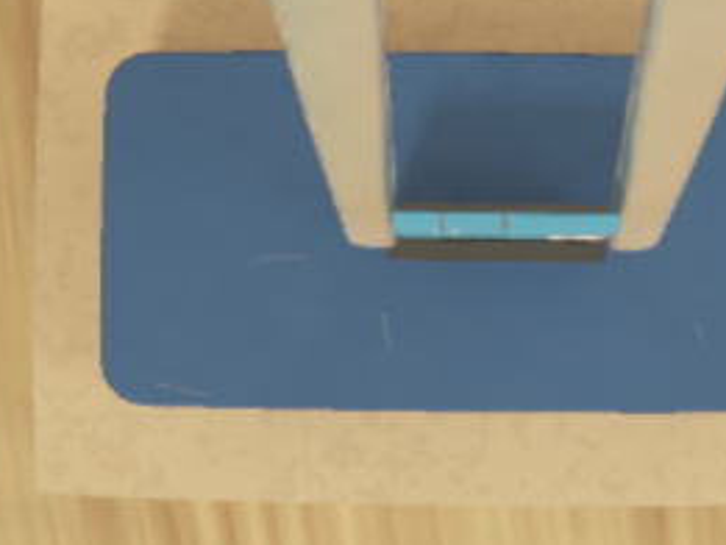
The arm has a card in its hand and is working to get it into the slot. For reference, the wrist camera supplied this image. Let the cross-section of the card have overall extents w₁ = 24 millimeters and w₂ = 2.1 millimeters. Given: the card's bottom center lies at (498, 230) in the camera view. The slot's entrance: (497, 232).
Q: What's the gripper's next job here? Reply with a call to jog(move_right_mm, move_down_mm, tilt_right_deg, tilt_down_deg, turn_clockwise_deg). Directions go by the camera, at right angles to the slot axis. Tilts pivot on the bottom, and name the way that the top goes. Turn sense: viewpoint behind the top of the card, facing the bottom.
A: jog(0.0, 0.1, 0, 0, 0)
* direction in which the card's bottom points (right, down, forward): [-0.02, 0.01, 1.00]
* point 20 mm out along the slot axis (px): (501, 229)
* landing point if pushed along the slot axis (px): (497, 231)
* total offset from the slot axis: 0.1 mm
